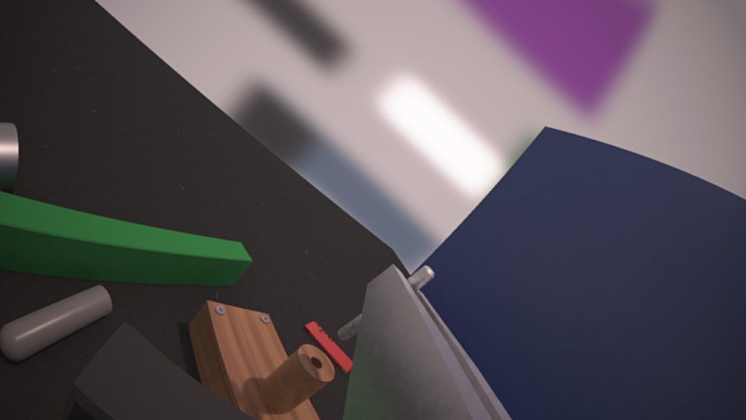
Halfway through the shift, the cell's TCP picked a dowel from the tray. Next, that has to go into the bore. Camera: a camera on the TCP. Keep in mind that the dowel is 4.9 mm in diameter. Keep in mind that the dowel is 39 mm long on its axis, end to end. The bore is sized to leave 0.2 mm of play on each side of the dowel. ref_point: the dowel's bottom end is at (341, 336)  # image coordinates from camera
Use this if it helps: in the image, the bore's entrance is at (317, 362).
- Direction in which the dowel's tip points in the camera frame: [-0.75, 0.64, 0.14]
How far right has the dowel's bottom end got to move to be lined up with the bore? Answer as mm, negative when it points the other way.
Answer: 1.3
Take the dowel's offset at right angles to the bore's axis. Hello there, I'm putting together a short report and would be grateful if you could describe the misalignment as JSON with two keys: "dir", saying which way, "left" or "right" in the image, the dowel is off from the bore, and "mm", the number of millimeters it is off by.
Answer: {"dir": "left", "mm": 1.3}
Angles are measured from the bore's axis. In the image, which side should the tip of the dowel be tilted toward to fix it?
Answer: Right
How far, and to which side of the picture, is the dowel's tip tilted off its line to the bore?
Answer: 7° to the left
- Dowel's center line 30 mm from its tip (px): (408, 287)
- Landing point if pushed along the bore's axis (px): (314, 360)
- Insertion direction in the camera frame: [-0.68, 0.73, 0.10]
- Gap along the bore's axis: 15.2 mm
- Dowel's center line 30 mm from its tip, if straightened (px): (401, 278)
